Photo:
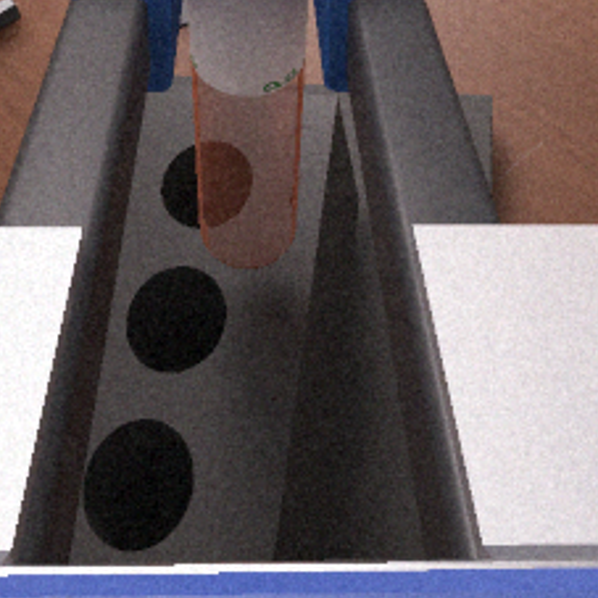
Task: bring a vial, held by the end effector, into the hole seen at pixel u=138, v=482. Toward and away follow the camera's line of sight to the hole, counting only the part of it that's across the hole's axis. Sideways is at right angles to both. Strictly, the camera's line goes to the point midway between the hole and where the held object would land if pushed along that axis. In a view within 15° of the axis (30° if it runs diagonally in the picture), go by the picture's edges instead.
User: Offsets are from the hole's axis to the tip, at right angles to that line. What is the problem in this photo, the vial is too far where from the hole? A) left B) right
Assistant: B
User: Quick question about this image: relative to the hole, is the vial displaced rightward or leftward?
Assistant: It's displaced rightward.
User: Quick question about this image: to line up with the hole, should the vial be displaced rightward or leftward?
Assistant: It should be displaced leftward.
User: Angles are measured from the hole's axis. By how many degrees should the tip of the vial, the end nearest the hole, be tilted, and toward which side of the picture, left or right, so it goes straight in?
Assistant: 11° to the right
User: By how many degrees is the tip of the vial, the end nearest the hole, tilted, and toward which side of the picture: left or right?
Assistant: 11° to the left
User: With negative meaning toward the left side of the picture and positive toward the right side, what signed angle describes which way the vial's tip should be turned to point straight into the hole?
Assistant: +11°
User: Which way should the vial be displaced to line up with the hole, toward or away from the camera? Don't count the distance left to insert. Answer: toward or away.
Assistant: toward
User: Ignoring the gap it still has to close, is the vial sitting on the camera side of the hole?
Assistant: No
